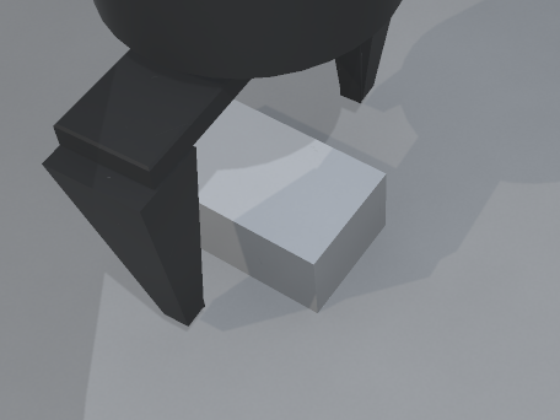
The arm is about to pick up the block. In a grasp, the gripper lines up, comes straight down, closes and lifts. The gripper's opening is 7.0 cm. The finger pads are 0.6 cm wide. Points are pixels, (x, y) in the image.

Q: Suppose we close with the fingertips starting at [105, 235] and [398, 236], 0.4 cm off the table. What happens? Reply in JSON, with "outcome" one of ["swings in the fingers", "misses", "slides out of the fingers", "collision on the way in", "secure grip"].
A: {"outcome": "slides out of the fingers"}
